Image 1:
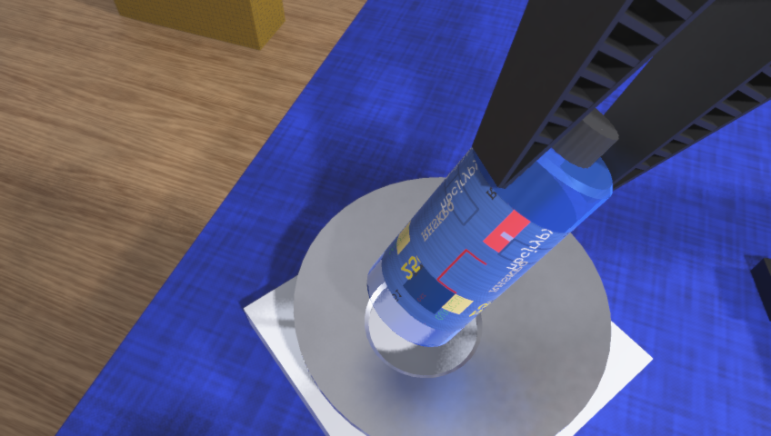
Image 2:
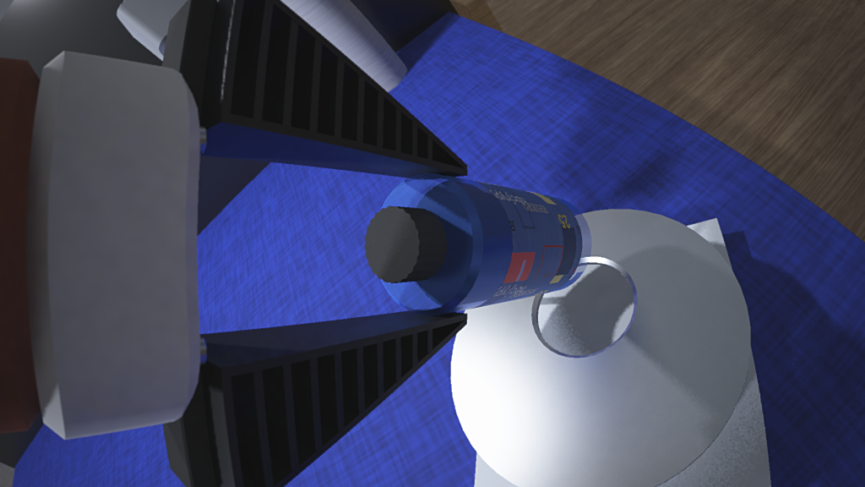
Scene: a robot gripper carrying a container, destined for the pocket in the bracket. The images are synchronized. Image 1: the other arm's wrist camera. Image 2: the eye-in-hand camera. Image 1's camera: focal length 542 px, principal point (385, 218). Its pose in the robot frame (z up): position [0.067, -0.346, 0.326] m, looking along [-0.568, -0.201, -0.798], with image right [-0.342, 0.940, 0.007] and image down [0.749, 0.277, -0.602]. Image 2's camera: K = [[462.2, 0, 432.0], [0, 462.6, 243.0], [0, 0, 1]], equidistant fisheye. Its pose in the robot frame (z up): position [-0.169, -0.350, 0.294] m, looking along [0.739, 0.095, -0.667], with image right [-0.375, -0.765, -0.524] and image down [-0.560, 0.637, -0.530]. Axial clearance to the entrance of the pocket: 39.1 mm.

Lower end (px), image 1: (410, 302)
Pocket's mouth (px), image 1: (423, 320)
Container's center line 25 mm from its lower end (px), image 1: (445, 266)
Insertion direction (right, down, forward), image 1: [-0.01, 0.60, 0.80]
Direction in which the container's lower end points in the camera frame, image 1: [-0.51, 0.64, 0.57]
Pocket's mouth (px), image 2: (582, 305)
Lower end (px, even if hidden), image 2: (549, 244)
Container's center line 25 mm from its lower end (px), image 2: (523, 244)
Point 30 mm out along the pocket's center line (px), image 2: (565, 276)
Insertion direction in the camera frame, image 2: [0.52, 0.53, 0.67]
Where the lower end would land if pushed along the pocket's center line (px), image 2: (574, 283)
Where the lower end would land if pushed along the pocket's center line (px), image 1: (406, 342)

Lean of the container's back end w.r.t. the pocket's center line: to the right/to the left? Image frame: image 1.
Right

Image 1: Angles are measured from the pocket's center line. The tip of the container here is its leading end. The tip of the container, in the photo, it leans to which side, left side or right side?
left

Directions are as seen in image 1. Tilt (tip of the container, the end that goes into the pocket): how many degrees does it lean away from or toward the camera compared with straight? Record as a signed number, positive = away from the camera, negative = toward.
-16°

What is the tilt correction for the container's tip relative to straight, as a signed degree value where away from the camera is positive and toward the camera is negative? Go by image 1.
+16°

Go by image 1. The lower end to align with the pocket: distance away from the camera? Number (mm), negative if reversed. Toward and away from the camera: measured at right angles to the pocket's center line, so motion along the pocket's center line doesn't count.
12.3

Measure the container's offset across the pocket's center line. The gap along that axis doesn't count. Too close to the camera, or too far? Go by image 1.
Too close.
